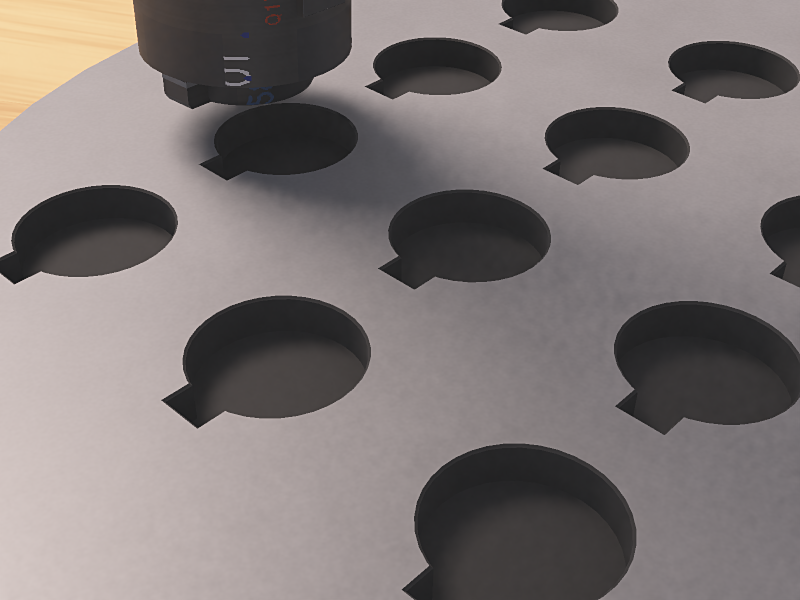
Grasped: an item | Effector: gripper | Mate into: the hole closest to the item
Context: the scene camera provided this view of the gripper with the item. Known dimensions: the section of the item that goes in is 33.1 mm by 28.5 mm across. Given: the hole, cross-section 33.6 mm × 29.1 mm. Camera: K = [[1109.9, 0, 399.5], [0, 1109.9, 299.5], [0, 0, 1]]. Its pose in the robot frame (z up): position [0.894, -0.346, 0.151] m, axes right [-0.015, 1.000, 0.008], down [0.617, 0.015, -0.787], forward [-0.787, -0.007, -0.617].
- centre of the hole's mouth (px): (286, 137)
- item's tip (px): (247, 77)
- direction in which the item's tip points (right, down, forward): [-0.02, 0.82, 0.58]
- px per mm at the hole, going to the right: 4.8
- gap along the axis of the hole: 9.4 mm
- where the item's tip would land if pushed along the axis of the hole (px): (251, 117)
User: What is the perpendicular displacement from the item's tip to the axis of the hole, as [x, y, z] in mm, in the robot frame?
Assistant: [8.1, 8.3, 0.0]
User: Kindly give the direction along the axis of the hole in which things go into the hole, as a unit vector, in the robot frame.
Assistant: [0.00, 0.00, -1.00]
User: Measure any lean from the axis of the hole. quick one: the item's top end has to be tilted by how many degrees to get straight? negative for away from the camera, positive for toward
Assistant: +3°
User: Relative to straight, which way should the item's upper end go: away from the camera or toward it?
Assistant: Its upper end should go toward the camera.
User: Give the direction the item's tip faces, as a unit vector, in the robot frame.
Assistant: [0.05, -0.01, -1.00]
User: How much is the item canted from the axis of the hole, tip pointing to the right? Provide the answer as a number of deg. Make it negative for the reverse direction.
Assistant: -1
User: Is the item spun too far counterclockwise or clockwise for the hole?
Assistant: Counterclockwise
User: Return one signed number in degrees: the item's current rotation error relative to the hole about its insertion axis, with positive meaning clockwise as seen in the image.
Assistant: -2
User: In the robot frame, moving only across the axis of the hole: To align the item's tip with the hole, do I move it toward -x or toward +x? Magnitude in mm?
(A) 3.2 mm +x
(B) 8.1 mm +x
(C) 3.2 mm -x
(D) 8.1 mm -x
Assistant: B
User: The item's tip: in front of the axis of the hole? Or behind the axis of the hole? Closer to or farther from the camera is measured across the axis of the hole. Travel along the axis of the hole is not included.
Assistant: behind
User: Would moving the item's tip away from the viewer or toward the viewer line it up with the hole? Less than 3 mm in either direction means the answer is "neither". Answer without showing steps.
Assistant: toward
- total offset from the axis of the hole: 11.6 mm
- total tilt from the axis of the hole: 3°
